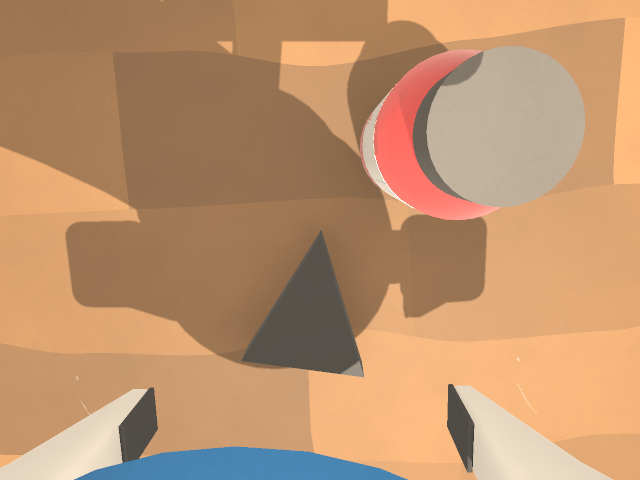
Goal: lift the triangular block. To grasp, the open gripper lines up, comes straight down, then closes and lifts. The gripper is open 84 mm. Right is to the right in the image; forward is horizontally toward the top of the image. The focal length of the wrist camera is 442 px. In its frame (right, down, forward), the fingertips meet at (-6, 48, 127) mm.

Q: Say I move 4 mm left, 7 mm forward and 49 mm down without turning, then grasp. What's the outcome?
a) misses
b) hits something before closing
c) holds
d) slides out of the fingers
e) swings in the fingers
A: c
